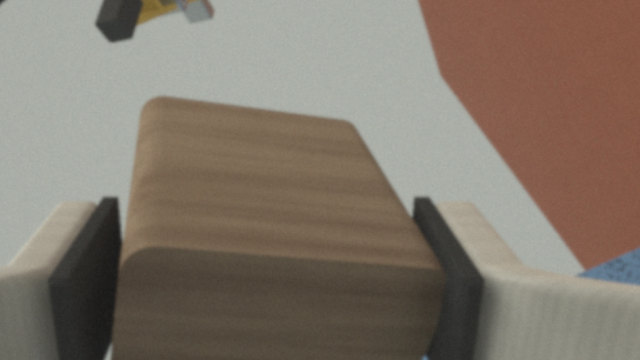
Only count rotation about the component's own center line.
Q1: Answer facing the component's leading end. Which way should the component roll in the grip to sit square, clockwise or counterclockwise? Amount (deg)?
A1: clockwise, 11 degrees

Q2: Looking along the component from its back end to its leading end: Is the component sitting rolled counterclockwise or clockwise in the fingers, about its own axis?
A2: clockwise

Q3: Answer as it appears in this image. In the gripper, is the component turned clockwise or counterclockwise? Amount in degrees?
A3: clockwise, 11 degrees

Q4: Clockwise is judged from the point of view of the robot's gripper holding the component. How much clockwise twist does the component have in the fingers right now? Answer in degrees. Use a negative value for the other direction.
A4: 11
